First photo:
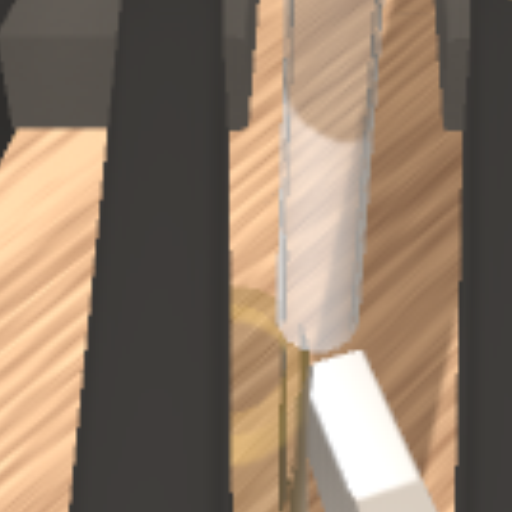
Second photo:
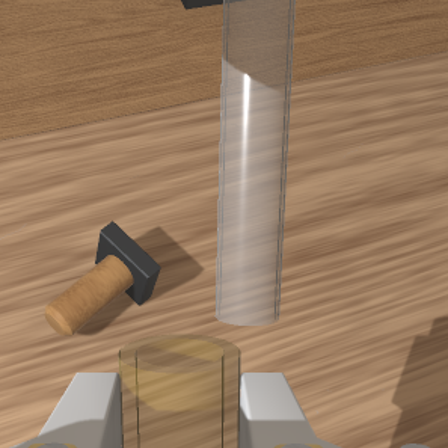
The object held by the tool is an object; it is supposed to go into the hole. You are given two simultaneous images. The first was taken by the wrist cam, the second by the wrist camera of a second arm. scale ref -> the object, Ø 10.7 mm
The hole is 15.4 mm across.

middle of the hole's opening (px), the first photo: (228, 357)
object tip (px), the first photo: (317, 314)
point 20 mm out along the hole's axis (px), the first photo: (225, 257)
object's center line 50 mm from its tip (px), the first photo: (333, 26)
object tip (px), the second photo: (247, 317)
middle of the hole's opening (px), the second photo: (179, 352)
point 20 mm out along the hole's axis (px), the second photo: (178, 237)
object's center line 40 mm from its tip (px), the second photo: (256, 65)
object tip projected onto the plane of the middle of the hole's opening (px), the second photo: (246, 355)
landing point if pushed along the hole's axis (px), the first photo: (317, 347)

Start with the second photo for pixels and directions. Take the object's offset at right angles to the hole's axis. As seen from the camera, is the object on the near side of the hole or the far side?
near

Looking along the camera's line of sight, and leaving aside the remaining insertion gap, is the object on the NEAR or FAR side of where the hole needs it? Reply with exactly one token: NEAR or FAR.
NEAR
